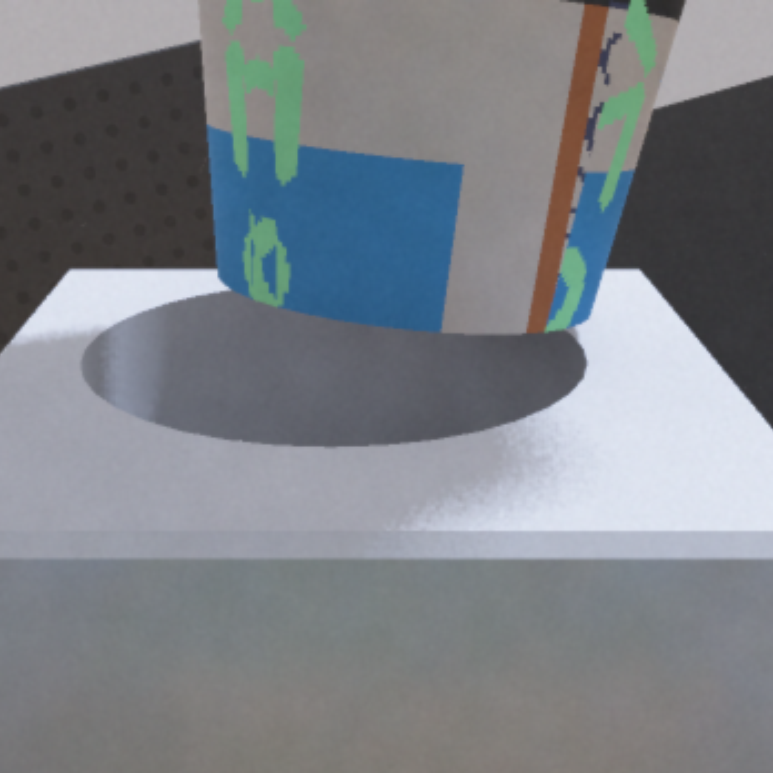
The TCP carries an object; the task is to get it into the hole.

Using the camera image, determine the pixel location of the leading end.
[404, 289]
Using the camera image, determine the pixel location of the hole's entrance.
[334, 348]
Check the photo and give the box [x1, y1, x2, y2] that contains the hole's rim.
[81, 282, 586, 445]
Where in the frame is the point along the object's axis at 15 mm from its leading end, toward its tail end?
[427, 84]
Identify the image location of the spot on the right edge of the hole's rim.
[583, 350]
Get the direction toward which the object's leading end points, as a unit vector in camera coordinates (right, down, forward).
[-0.09, 0.92, 0.38]
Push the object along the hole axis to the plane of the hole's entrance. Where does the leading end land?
[403, 328]
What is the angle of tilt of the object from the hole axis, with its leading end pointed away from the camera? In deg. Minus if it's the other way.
-5
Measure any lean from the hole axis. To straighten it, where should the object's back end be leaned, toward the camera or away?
It should be leaned toward the camera.
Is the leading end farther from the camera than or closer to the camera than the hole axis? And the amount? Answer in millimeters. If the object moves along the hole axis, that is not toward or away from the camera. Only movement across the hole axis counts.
Farther, 5 mm
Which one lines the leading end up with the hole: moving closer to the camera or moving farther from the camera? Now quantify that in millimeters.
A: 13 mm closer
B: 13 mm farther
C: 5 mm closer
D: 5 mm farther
C
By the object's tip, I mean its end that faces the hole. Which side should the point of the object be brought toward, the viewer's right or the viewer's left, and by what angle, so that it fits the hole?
The viewer's right, 5°
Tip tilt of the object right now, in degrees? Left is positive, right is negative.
+5°
